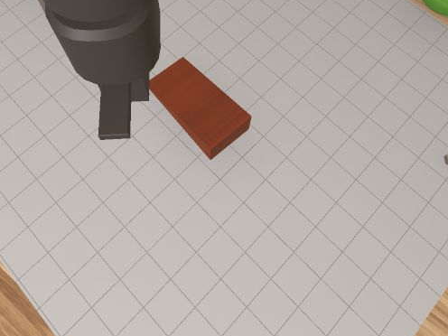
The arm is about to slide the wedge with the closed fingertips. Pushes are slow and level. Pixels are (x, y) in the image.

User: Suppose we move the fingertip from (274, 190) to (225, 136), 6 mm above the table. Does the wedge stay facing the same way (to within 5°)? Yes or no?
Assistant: Yes
